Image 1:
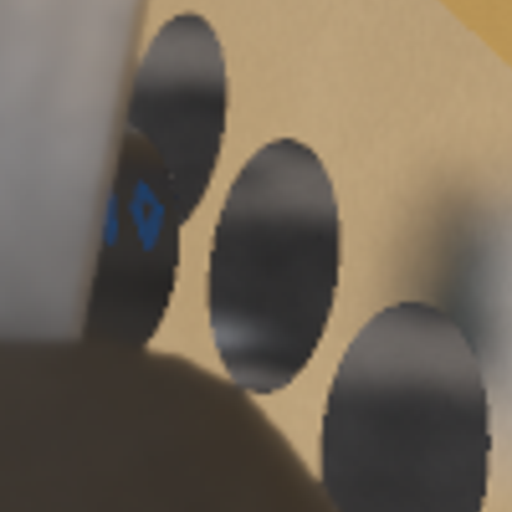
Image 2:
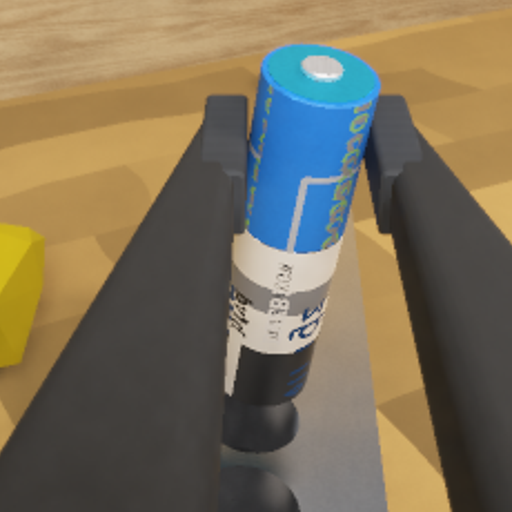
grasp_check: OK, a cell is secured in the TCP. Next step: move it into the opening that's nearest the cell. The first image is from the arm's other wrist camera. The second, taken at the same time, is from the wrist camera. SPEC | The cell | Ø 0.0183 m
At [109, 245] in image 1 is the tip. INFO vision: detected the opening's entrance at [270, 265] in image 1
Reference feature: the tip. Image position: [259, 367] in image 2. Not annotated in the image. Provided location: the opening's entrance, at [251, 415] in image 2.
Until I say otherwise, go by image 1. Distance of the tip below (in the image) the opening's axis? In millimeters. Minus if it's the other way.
0.4

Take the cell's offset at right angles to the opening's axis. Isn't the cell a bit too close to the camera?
Yes

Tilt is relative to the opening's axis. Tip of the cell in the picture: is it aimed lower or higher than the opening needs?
higher

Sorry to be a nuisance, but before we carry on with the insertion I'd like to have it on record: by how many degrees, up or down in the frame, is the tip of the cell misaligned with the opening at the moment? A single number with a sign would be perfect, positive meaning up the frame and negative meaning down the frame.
+3°

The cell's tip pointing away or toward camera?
away

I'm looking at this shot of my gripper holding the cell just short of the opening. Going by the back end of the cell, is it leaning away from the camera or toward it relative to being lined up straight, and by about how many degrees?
Toward the camera, 8°
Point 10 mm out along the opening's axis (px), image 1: [139, 244]
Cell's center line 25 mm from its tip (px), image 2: [280, 268]
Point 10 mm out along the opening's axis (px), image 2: [257, 374]
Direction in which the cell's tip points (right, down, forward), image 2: [-0.15, 0.85, 0.50]
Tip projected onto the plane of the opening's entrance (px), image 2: [251, 419]
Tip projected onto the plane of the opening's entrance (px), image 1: [276, 272]

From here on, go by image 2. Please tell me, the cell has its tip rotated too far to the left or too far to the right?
Too far to the left.

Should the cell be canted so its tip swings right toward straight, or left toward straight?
Right
